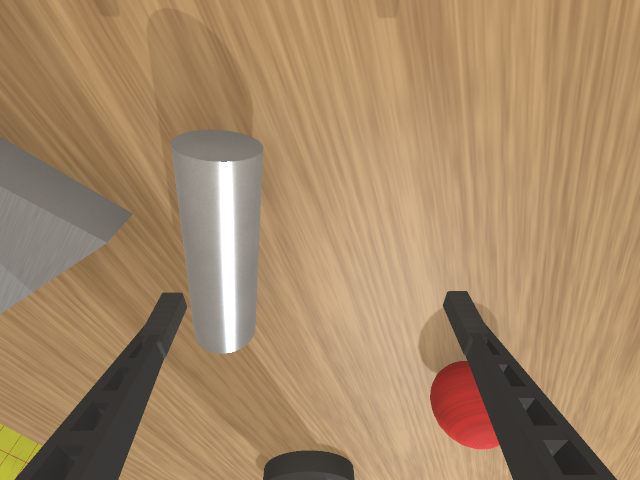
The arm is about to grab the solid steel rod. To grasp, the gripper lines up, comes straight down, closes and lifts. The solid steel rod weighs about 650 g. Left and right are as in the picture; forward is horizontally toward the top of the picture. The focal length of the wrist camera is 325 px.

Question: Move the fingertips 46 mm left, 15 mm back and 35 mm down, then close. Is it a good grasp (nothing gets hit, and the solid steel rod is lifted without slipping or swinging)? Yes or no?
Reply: No

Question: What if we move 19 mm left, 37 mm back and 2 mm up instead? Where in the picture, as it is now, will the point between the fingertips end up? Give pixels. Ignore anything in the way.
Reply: [266, 373]
